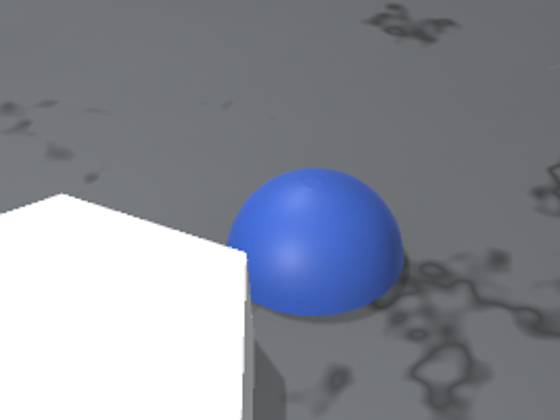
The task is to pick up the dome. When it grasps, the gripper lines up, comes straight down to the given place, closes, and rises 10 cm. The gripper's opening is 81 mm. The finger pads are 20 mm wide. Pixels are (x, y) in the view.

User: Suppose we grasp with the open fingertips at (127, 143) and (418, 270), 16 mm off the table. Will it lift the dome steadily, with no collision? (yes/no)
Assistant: no
